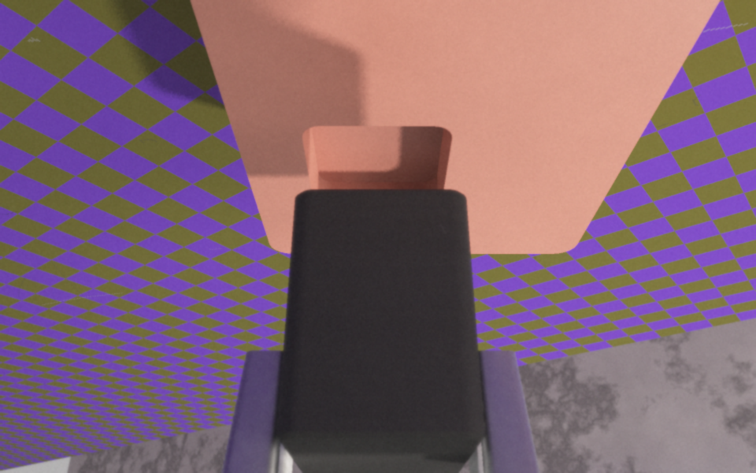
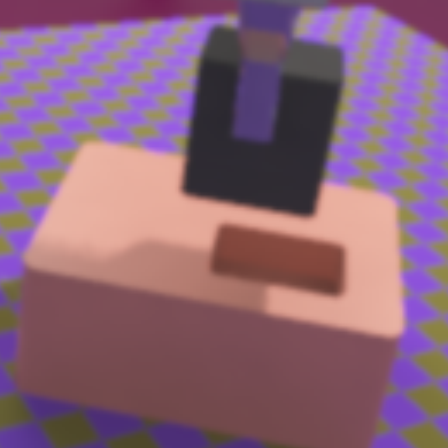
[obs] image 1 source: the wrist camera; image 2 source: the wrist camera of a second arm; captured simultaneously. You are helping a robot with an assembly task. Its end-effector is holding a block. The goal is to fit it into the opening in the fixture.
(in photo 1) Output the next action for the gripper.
Shift the block 0.7 mm left and 11.2 mm away from the camera. Then guide it straight in.
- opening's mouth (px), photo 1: (377, 181)
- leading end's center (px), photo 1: (380, 241)
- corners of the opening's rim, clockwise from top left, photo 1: (300, 126), (454, 126), (438, 224), (317, 224)
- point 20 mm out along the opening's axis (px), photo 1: (377, 265)
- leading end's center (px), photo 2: (251, 184)
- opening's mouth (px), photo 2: (279, 258)
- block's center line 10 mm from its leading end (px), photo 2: (256, 151)
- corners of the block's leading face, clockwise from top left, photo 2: (193, 152), (316, 174), (313, 220), (180, 195)
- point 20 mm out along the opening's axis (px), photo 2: (291, 195)
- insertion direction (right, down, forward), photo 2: [-0.13, 0.89, 0.44]
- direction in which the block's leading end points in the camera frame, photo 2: [-0.13, 0.89, 0.44]
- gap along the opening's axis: 20.6 mm
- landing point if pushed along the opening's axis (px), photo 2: (239, 249)
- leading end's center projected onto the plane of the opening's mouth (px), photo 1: (380, 150)
